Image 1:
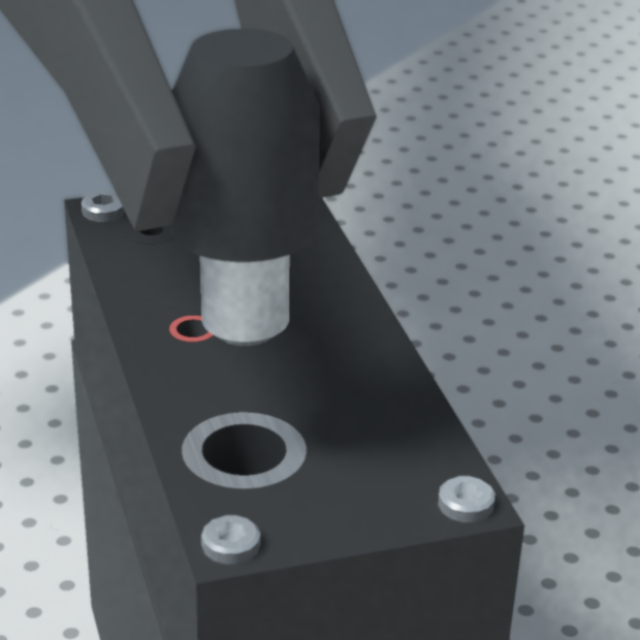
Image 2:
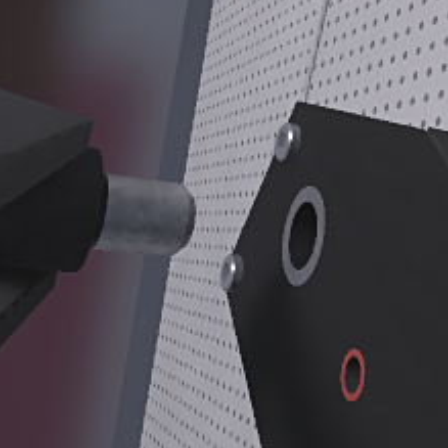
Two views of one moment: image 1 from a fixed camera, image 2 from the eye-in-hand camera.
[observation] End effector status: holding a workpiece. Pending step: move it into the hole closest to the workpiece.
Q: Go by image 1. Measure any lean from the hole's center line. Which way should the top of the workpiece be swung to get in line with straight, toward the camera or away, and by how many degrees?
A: Toward the camera, 2°
